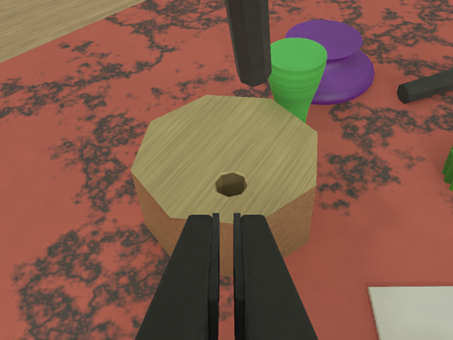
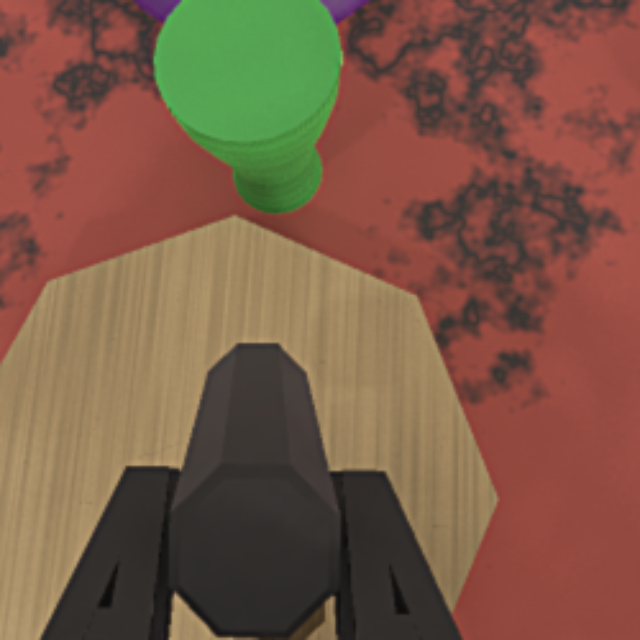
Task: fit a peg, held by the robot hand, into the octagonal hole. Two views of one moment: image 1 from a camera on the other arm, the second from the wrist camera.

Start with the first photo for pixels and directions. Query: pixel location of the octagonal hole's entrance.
(230, 183)

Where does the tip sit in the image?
(254, 73)

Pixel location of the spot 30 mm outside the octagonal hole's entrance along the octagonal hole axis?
(228, 137)

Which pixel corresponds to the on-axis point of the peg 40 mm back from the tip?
(247, 10)

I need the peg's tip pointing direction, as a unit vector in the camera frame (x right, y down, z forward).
[0.12, 0.37, 0.92]

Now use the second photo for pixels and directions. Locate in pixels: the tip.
(257, 392)

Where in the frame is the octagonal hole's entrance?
(282, 598)

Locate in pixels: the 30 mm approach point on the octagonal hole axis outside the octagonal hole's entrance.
(263, 587)

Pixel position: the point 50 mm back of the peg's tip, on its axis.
(255, 476)

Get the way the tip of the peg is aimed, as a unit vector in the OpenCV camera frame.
[0.00, 0.06, 1.00]

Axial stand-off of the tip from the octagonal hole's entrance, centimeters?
4.7 cm

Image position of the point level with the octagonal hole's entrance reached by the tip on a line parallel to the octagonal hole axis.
(286, 446)

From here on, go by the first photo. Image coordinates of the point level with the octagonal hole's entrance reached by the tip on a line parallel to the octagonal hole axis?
(254, 150)

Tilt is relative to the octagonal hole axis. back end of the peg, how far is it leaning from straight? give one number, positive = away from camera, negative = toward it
-22°

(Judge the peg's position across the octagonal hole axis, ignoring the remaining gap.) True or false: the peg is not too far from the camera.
False

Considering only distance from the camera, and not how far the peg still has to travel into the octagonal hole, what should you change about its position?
Move it closer to the camera

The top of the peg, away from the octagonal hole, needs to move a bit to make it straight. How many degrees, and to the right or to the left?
4° to the right

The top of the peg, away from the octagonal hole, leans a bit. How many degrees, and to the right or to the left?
4° to the left
